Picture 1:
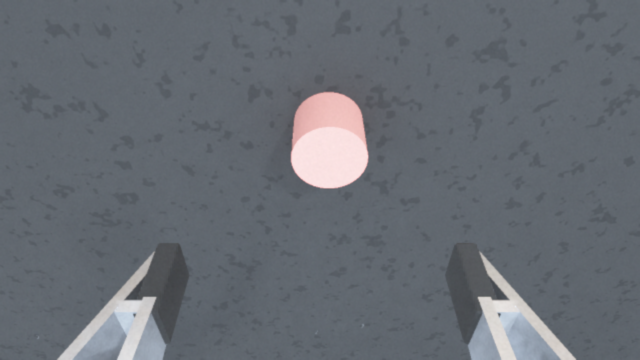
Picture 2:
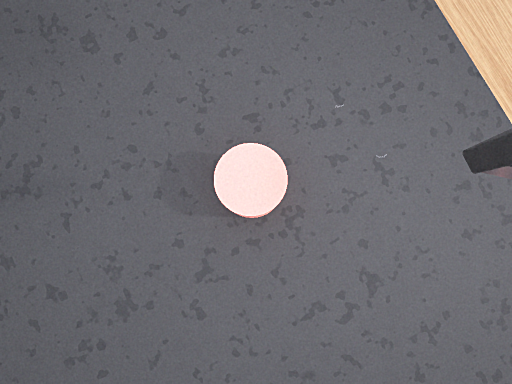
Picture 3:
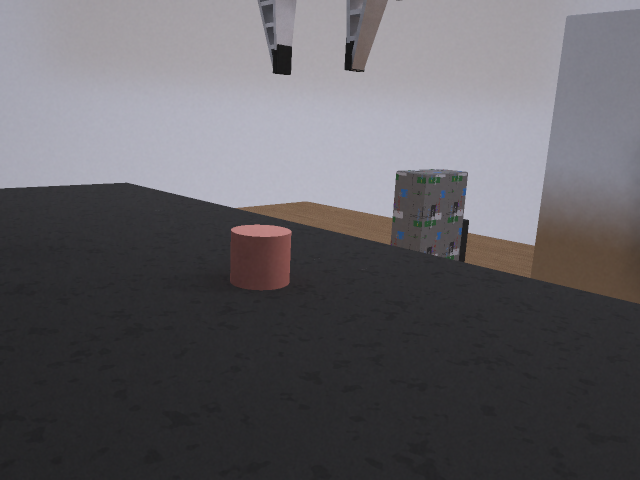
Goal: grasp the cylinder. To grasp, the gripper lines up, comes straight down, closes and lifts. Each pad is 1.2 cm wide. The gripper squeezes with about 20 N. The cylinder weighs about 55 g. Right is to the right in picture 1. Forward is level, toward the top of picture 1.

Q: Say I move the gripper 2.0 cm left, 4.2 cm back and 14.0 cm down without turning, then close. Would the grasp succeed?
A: No.

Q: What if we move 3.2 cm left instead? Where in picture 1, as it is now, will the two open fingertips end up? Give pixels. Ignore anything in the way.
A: (74, 260) and (339, 261)

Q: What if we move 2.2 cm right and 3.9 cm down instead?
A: (270, 174) and (482, 174)

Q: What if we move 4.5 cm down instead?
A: (214, 164) and (420, 165)

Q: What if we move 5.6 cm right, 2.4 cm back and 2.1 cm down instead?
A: (364, 257) and (573, 257)

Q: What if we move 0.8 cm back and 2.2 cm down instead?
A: (205, 223) and (429, 223)

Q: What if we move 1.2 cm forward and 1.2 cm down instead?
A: (186, 202) and (447, 202)

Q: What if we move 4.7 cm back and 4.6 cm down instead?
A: (231, 246) and (404, 246)
